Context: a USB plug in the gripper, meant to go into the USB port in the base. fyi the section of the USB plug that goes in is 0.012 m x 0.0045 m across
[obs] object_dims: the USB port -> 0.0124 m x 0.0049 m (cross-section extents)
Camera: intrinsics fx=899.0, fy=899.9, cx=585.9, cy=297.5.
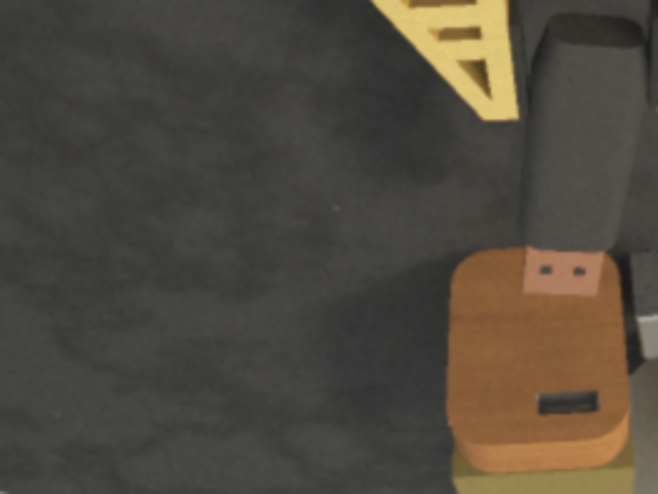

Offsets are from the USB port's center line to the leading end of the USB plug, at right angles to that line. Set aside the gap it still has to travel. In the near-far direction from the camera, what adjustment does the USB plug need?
Move it nearer the camera.
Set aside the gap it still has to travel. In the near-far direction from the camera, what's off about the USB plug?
It's too far from the camera.
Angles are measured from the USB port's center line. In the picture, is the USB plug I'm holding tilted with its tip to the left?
Yes
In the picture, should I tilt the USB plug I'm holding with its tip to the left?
No
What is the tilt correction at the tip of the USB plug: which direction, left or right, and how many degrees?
Right, 9.0°
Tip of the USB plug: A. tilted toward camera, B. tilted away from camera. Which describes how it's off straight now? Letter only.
A
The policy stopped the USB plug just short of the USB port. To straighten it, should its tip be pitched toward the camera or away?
Its tip should be pitched away from the camera.
